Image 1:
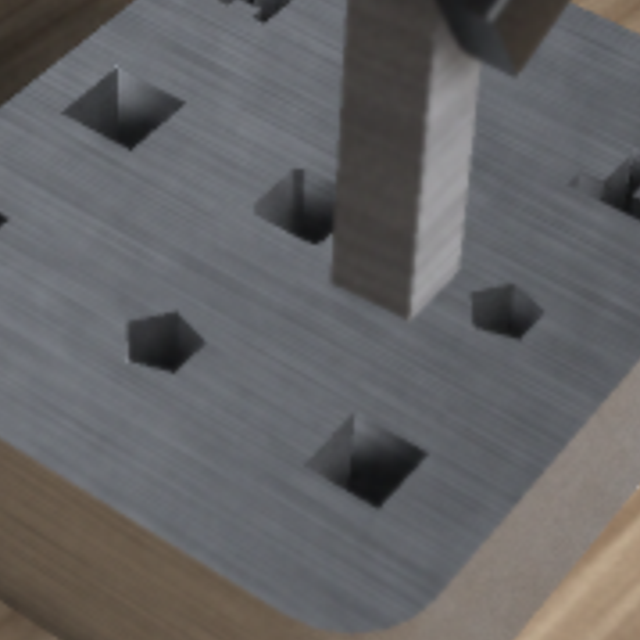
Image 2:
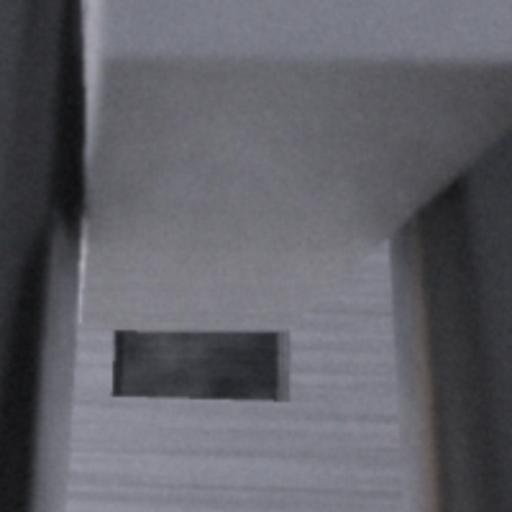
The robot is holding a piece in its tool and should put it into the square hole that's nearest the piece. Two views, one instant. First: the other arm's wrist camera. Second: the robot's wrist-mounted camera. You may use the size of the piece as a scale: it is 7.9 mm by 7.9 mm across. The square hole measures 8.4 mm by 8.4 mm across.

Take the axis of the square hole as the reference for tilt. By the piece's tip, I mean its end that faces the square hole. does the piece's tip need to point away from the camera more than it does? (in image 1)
yes
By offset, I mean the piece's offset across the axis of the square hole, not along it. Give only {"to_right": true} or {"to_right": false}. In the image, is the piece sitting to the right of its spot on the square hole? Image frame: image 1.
{"to_right": true}
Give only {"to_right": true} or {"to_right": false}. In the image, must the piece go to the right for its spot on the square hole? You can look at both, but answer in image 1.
{"to_right": false}
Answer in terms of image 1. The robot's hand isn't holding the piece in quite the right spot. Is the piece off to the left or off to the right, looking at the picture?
It's off to the right.
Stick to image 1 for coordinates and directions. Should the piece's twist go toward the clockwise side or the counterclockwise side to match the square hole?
clockwise
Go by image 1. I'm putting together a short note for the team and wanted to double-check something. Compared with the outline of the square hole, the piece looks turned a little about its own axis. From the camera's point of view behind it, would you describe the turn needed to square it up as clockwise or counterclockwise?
Clockwise
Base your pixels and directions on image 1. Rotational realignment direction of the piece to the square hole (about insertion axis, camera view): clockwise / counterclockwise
clockwise
